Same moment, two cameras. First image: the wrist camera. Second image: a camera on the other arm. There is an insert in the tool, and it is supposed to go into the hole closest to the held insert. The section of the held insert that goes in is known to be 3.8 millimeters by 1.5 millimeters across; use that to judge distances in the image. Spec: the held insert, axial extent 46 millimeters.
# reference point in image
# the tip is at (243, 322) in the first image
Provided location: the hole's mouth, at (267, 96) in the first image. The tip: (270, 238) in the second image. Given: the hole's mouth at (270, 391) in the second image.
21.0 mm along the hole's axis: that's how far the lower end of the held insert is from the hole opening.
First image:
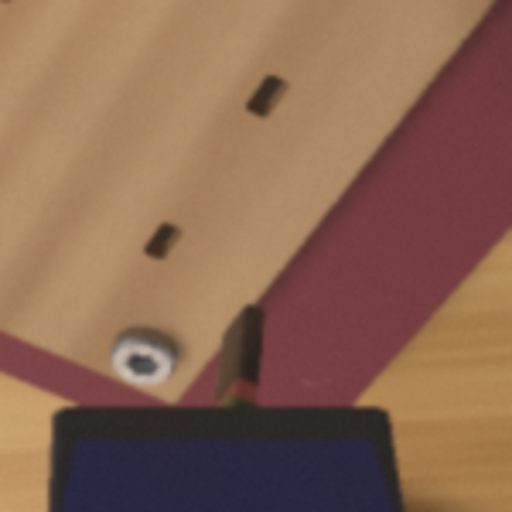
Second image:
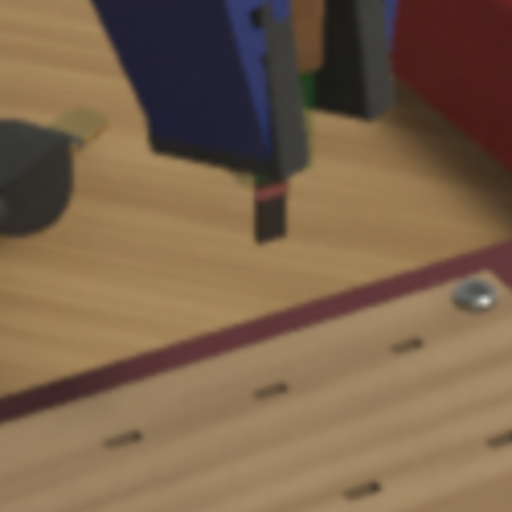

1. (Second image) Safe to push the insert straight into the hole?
Yes. It's lined up and straight, so slide it straight in.
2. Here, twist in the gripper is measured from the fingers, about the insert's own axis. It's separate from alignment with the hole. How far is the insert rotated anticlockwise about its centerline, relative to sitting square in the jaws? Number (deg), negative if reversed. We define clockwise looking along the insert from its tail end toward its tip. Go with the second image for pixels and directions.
-25
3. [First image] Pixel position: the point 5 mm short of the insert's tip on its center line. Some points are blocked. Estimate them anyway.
(237, 388)
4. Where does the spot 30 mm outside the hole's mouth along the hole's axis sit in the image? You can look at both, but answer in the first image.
(230, 444)
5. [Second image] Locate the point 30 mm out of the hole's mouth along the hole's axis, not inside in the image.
(270, 169)
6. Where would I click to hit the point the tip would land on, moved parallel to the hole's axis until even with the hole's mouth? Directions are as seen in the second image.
(270, 391)
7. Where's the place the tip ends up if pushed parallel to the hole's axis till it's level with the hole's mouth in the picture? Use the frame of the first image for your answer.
(267, 96)
